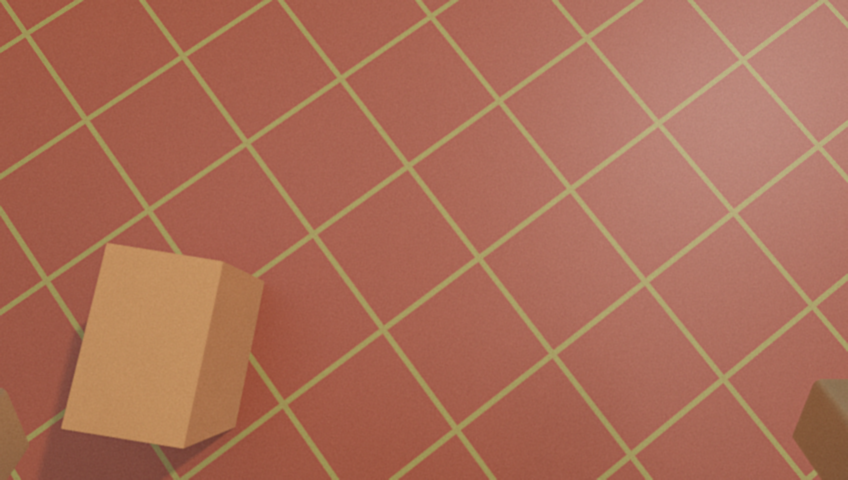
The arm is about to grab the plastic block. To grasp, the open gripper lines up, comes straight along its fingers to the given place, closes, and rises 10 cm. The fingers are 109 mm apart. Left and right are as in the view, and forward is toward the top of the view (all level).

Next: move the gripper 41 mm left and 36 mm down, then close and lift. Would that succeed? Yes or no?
Yes

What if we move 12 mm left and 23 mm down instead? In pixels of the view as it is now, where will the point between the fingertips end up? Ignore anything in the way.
(346, 402)

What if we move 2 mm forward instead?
(414, 398)
